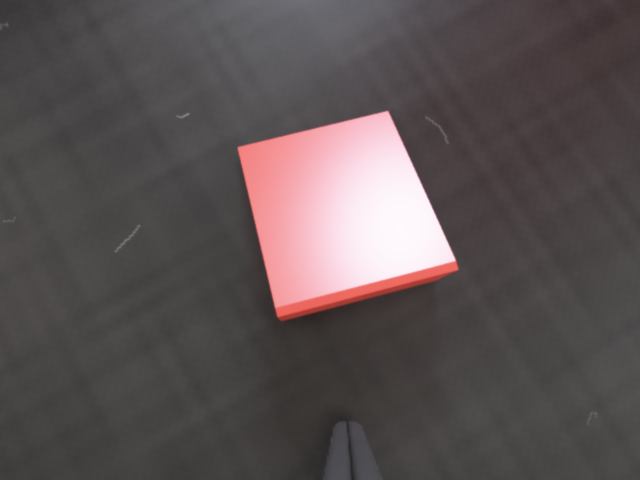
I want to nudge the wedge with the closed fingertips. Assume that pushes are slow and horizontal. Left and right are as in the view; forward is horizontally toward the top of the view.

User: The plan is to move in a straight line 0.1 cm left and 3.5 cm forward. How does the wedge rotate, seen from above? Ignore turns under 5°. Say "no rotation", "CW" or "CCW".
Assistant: no rotation

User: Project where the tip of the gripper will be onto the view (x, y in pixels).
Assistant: (342, 278)
